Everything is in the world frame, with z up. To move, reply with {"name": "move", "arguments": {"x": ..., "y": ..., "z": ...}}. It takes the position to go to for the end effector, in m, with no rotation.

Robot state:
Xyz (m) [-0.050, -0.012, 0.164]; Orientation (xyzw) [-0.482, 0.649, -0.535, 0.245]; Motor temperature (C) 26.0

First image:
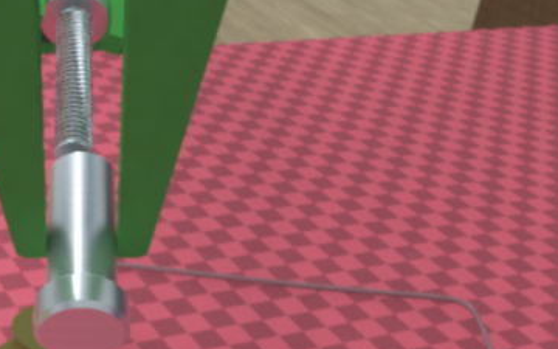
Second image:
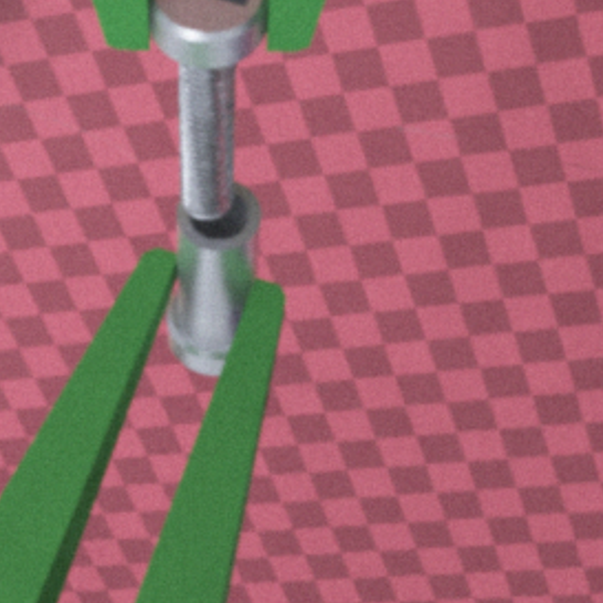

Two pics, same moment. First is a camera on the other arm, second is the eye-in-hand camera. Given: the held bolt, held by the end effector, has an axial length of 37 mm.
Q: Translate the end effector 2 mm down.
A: {"name": "move", "arguments": {"x": -0.050, "y": -0.012, "z": 0.162}}
